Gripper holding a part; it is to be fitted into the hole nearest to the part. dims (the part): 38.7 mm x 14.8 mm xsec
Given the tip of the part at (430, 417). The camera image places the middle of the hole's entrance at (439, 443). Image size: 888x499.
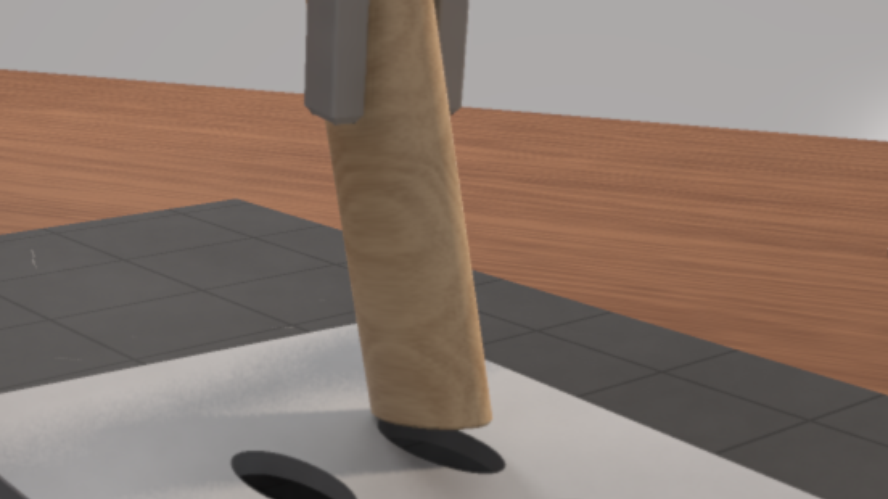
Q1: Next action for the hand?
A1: Tilt the part's back end 7 degrees right and 8 degrees to the near side, pivoting on its tip. Move the part 1.7 mm right and 5.6 mm to the near side. Then slide it straight in.
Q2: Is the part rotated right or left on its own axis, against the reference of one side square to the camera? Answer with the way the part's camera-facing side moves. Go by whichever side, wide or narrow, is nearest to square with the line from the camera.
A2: Right
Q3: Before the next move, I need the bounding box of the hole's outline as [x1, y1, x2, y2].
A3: [377, 416, 505, 473]
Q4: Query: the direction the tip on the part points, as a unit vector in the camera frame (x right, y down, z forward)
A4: [0.13, 0.97, 0.22]
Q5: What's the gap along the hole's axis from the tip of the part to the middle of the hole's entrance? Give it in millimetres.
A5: 3.6 mm
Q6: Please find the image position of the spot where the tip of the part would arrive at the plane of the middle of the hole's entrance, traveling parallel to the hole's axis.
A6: (430, 434)
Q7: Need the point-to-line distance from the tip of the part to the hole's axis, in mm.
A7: 5.8
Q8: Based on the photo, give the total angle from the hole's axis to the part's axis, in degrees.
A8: 11
